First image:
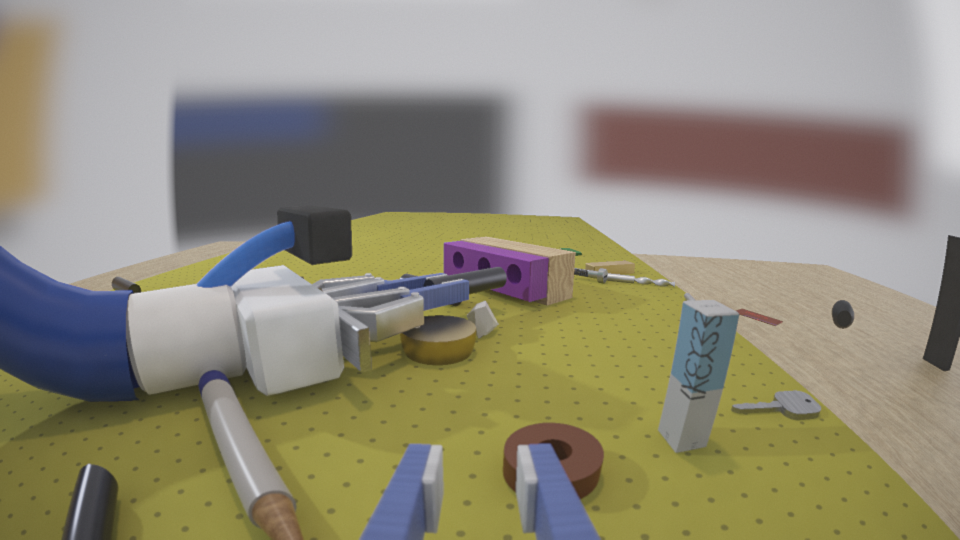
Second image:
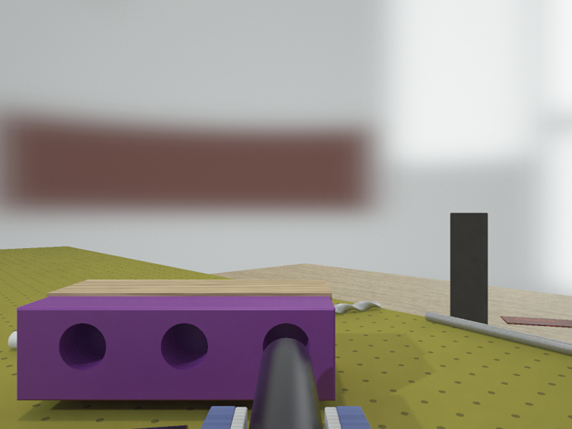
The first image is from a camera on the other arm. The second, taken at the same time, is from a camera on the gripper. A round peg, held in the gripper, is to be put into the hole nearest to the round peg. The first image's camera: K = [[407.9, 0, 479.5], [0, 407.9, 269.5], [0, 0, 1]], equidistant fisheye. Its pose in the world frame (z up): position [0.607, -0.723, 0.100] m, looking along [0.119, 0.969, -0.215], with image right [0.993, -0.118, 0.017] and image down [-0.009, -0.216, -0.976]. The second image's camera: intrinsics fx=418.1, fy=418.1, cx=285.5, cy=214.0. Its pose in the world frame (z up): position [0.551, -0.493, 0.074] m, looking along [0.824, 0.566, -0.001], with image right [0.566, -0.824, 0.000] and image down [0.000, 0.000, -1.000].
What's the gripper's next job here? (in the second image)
It's lined up and straight, so slide it straight in.
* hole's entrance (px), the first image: (513, 274)
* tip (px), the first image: (499, 277)
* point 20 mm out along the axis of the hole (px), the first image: (496, 277)
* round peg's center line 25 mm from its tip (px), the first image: (474, 282)
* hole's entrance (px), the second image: (286, 346)
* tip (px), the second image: (286, 363)
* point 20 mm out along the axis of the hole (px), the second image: (286, 367)
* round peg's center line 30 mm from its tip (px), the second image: (286, 407)
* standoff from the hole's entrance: 16.5 mm
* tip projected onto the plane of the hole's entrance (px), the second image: (286, 347)
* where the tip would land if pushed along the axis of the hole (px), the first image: (513, 274)
